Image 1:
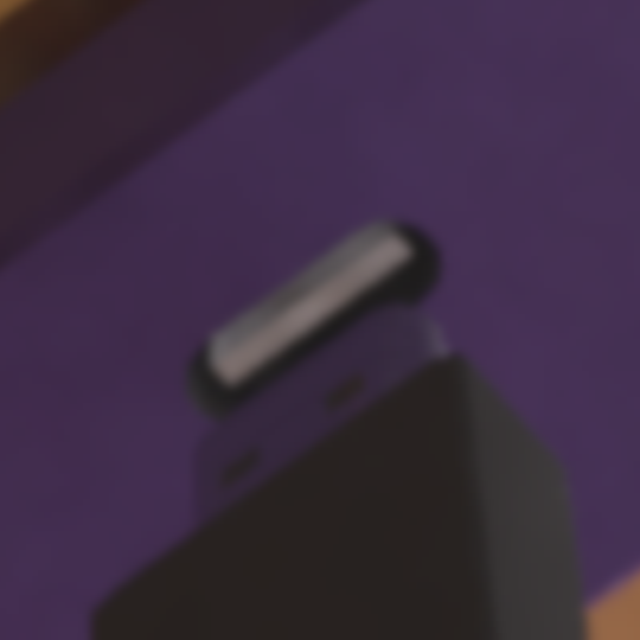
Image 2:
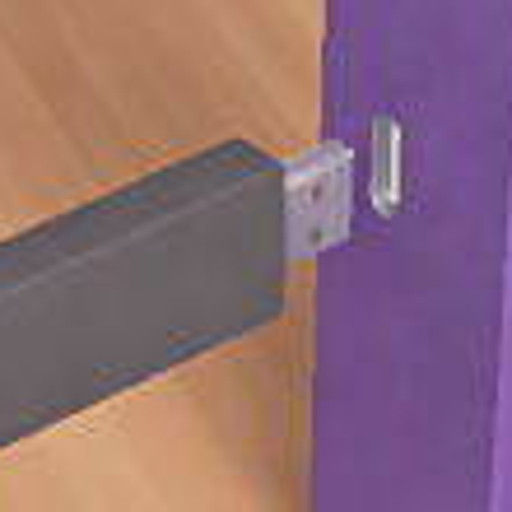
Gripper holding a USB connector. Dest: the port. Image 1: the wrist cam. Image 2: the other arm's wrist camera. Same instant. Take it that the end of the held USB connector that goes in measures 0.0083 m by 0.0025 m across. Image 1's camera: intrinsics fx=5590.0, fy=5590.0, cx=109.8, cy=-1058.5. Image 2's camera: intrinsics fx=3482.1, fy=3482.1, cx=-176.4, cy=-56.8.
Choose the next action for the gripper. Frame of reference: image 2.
It's lined up and straight, so push it straight in.
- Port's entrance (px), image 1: [313, 323]
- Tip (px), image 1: [316, 398]
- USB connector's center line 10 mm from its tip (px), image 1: [330, 596]
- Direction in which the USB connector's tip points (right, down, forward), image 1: [0.00, -0.27, 0.96]
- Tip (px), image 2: [341, 188]
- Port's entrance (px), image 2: [385, 167]
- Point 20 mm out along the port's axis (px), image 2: [162, 270]
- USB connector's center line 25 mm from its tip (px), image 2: [54, 321]
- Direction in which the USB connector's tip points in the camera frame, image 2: [0.83, -0.32, 0.45]
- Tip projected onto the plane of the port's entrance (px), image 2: [385, 168]
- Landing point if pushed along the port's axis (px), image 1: [310, 324]
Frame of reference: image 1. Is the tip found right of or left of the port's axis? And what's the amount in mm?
Left, 0.1 mm
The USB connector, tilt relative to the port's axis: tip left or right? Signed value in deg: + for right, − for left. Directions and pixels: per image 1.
0
